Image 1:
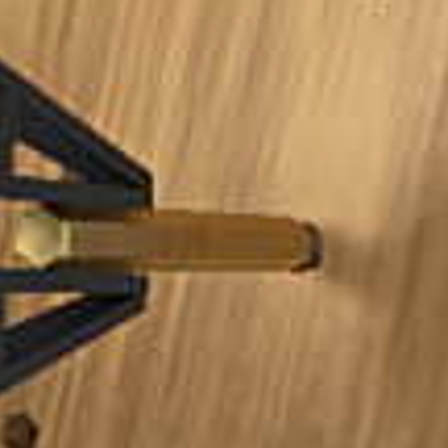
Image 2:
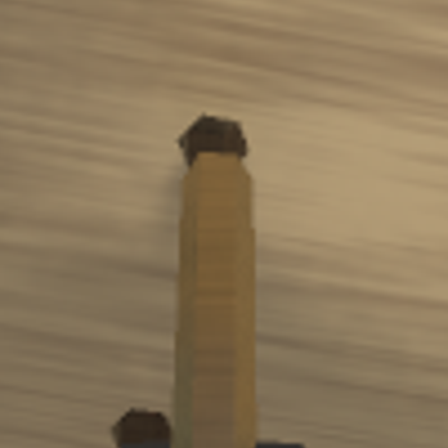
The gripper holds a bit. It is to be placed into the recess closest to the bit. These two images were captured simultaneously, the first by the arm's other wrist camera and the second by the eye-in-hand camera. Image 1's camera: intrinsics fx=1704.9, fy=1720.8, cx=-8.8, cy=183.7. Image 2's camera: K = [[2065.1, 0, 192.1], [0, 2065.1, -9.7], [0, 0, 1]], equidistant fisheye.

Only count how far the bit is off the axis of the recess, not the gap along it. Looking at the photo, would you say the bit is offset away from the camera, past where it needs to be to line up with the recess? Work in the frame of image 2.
Yes

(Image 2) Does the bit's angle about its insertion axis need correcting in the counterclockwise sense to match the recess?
No.

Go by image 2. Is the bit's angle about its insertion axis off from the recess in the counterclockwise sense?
Yes.

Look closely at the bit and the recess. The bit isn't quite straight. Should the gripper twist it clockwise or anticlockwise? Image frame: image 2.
clockwise

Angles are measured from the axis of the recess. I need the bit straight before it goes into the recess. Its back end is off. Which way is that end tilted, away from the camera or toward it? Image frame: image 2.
Away from the camera.
